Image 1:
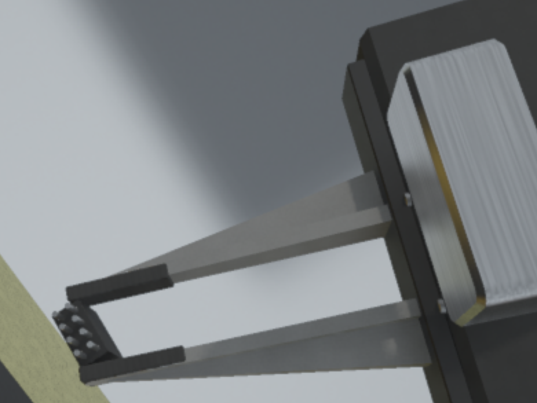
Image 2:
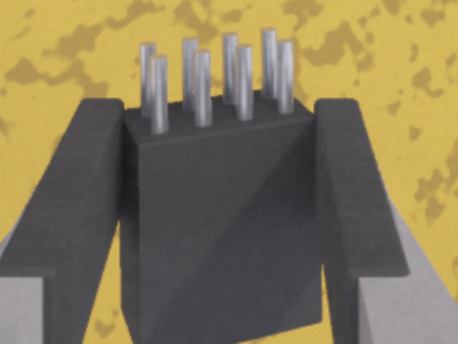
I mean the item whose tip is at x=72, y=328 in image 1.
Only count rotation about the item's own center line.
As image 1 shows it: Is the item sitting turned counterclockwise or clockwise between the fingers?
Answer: counterclockwise
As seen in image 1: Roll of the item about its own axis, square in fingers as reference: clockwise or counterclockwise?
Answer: counterclockwise
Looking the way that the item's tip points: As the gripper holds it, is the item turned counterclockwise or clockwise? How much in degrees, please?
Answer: clockwise, 20 deg
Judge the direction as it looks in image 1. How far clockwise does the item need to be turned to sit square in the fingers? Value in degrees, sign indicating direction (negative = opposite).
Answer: 20
